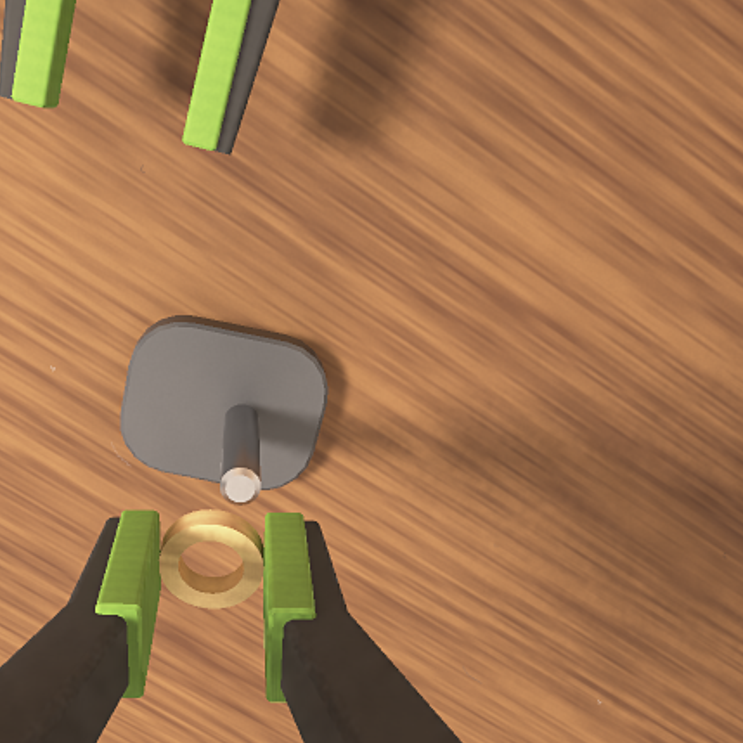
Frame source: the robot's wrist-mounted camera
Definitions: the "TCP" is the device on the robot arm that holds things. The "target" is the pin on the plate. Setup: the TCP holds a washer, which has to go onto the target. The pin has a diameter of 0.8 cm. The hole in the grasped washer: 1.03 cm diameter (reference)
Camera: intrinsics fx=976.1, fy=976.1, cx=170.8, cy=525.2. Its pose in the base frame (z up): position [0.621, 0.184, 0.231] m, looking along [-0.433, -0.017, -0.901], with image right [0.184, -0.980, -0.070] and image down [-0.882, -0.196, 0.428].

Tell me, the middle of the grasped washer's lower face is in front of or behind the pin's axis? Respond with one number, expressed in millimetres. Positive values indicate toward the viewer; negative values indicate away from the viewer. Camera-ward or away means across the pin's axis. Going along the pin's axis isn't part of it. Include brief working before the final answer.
Leading end at (212, 551), pin at (240, 488)
Gap along the axis ≈ 35.3 mm
Pushed straight on, it lands at (218, 468)
Its miss has a component of 19.8 px toward the viewer
Scale that way ≈ 4.8 px/mm
Offset = 19.8 / 4.8 = 4.1 mm
=> 4.1
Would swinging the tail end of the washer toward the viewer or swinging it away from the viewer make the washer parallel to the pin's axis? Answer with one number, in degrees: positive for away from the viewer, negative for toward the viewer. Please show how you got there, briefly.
If it were straight, the washer would be seen about 27° from end-on
It's seen about 36° from end-on
Its tail end leans 36 - 27 = 9° away from the viewer, so its leading end points toward the viewer
=> -9
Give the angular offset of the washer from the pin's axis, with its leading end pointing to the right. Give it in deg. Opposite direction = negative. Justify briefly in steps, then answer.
Leading end at (212, 551)
10 mm back along its center line: (208, 590)
If it were straight, that would be at (210, 581)
The difference has a component of 1.7 px to the left
At about 6.66 px/mm, that's 1.7 / 6.66 = 0.3 mm
Its tail end leans asin(0.3 / 10) = 2° that way, so its leading end points to the right
=> 2
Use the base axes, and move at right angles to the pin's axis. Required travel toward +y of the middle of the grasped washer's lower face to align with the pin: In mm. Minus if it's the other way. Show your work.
Move to the right ≈ 4.4 mm, along [0.17, -0.99, 0.00]
Move away from the viewer ≈ 4.1 mm, along [-0.99, -0.17, 0.00]
y: 4.4 × -0.99 + 4.1 × -0.17 = -5.1 mm
=> -5.1
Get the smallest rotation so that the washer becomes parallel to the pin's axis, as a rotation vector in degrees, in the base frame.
[0, 9, 0]
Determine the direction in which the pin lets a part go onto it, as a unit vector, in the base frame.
[0.00, 0.00, -1.00]
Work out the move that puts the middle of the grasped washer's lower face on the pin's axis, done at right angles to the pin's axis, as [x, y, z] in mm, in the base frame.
[-3.3, -5.0, 0.0]
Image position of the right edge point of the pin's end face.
(255, 489)
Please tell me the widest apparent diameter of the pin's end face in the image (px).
30
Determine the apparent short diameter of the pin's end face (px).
27
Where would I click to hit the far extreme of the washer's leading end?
(211, 591)
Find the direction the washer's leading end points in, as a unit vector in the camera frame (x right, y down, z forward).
[0.10, -0.57, 0.82]
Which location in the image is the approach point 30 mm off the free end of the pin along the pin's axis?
(239, 560)
